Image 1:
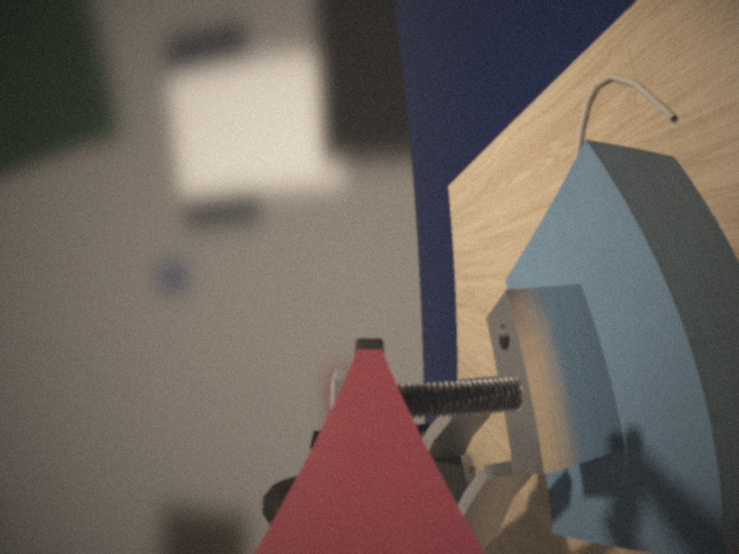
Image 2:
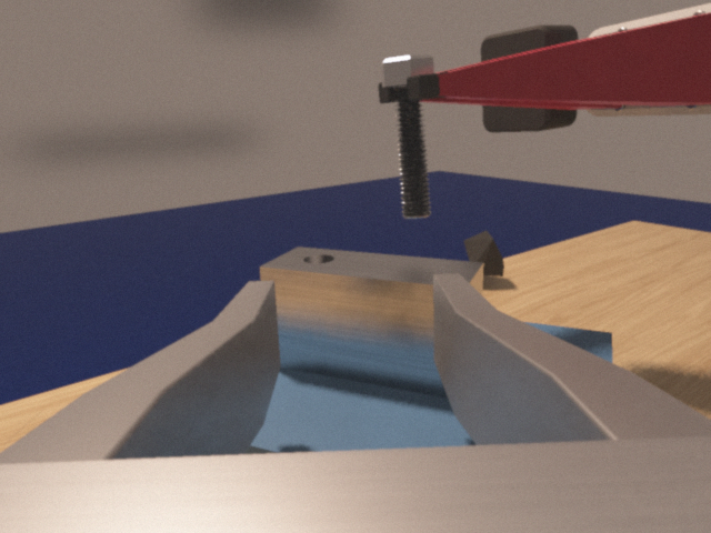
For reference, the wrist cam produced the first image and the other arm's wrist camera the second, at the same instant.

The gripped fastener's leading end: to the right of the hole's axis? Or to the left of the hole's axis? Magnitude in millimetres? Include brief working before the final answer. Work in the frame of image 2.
Tip at (416, 215), hole at (319, 259)
Gap along the axis ≈ 10.8 mm
Pushed straight in, it lands at (416, 246)
Its miss has a component of 97.8 px right
Scale that way ≈ 2.97 px/mm
Offset = 97.8 / 2.97 = 32.9 mm
=> Right, 32.9 mm
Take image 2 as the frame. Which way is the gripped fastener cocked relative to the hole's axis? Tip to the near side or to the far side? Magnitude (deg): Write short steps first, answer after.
If it were straight, the gripped fastener would be seen about 78° from end-on
It's seen about 79° from end-on
Its back end leans 79 - 78 = 1° to the far side, so its tip points to the near side
=> Near side, 1°
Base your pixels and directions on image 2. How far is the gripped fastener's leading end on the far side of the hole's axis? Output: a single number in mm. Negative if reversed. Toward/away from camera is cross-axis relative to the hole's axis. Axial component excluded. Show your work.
Image 2: tip at (416, 215), hole at (319, 259)
Image 1: tip at (517, 394), hole at (503, 337)
Let g be the gap along the axis, d the offset away from image 2's camera, and s the offset to the right in image 2
s ≈ 33.0 mm
In image 2 it looks 13.1 mm out along the axis: 0.96 g + 0.28 d - 0.03 s = 13.1
In image 1 it looks 16.4 mm across the axis (down is positive): -0.66 d + 0.75 s = 16.4
Solving: g = 11.0 mm, d = 12.7 mm
=> 12.7
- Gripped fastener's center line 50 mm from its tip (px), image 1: (336, 401)
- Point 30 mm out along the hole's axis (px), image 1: (426, 345)
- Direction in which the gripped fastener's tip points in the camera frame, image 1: [1.00, 0.00, 0.00]
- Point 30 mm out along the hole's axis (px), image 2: (314, 166)
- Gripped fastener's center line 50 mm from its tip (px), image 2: (406, 60)
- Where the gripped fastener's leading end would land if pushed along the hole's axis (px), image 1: (549, 388)
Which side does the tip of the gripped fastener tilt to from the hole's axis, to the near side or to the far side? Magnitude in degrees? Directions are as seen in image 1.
Near side, 1°
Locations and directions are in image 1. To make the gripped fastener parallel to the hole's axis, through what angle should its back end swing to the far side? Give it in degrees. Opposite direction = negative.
-1
